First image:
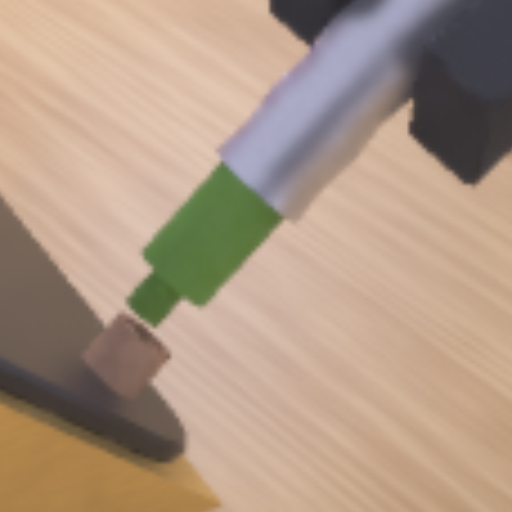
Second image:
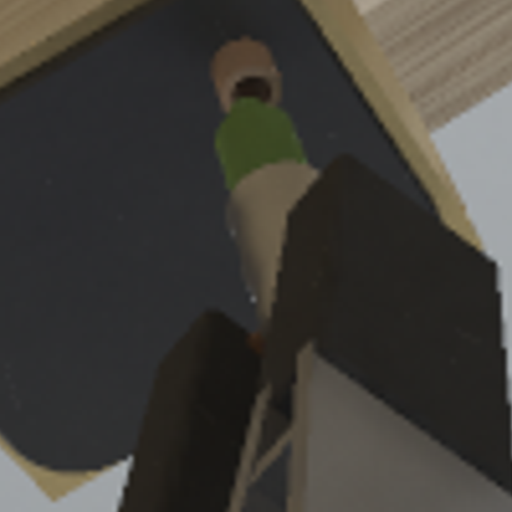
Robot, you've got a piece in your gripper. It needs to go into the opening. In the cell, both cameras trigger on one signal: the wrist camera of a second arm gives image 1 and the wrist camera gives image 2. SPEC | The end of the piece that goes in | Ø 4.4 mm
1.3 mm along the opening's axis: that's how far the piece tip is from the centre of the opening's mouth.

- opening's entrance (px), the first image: (145, 334)
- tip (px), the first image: (140, 314)
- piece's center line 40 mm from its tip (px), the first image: (410, 17)
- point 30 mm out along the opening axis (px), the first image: (343, 115)
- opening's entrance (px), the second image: (251, 93)
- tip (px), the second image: (246, 112)
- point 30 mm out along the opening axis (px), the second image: (310, 261)
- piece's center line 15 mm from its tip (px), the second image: (273, 191)
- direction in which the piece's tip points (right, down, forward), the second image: [-0.24, -0.43, 0.87]
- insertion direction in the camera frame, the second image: [-0.24, -0.44, 0.87]
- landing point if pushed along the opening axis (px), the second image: (244, 106)
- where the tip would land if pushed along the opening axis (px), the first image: (132, 322)
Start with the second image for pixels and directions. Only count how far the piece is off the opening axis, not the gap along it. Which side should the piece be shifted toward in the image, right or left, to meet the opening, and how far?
Right, 1.2 mm
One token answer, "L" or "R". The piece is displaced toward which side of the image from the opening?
L
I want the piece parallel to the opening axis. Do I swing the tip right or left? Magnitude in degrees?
right, 0.3°
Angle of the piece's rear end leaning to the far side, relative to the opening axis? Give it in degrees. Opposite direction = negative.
-0.2
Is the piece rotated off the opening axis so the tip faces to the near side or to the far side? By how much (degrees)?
far side, 0.2°
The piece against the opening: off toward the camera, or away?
away
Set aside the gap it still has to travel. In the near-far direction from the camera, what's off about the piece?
It's too far from the camera.
